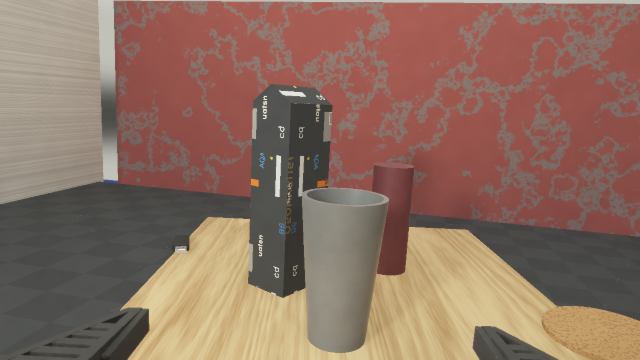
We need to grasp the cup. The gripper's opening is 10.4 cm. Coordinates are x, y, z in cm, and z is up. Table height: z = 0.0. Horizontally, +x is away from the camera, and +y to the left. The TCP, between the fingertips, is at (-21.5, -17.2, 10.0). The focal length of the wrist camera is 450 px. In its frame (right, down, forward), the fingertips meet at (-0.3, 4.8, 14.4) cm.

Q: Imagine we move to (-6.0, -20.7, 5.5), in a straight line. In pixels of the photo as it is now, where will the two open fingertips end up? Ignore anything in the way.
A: (288, 276) and (442, 284)

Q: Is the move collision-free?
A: Yes
